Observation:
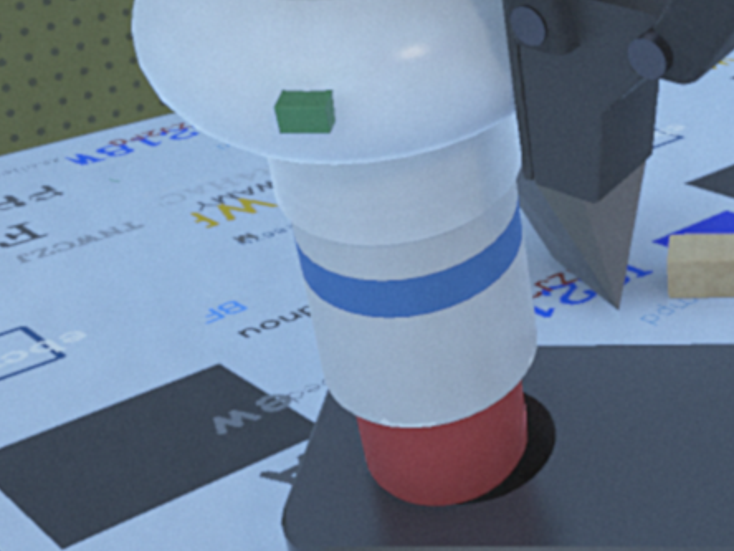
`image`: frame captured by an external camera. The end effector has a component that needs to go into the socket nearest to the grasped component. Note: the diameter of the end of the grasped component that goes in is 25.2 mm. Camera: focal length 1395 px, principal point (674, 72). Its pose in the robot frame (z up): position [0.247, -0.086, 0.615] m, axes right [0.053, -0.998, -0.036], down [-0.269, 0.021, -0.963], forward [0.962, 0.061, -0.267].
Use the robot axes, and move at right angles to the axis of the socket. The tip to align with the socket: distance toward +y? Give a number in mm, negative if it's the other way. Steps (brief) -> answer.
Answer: Move to the right ≈ 4.1 mm, along [0.28, -0.96, 0.07]
Move away from the viewer ≈ 0.2 mm, along [0.93, 0.29, 0.23]
y: 4.1 × -0.96 + 0.2 × 0.29 = -3.9 mm
So: -3.9

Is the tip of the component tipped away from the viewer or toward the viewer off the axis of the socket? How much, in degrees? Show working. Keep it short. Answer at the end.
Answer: If it were straight, the component would be seen about 47° from end-on
It's seen about 43° from end-on
Its back end leans 47 - 43 = 4° toward the viewer, so its tip points away from the viewer
So: 4° away

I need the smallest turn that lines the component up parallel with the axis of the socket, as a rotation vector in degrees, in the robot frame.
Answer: [-1, 3, 0]

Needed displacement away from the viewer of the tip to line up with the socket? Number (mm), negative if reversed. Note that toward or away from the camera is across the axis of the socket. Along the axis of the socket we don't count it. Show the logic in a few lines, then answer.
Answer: Tip at (447, 444), socket at (474, 441)
Gap along the axis ≈ 0.9 mm
Pushed straight in, it lands at (448, 448)
Its miss has a component of 0.9 px toward the viewer
Scale that way ≈ 4.48 px/mm
Offset = 0.9 / 4.48 = 0.2 mm
So: 0.2

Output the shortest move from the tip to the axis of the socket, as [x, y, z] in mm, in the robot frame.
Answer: [1.3, -3.9, 0.3]

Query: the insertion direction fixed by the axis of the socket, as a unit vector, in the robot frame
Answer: [0.24, 0.00, -0.97]
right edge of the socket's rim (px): (555, 424)
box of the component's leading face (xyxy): [371, 388, 524, 505]
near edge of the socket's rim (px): (485, 501)
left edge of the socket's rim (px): (392, 459)
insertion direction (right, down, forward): [0.05, 0.87, 0.49]
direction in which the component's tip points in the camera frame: [0.03, 0.84, 0.55]
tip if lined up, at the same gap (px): (474, 437)
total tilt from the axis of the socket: 4°
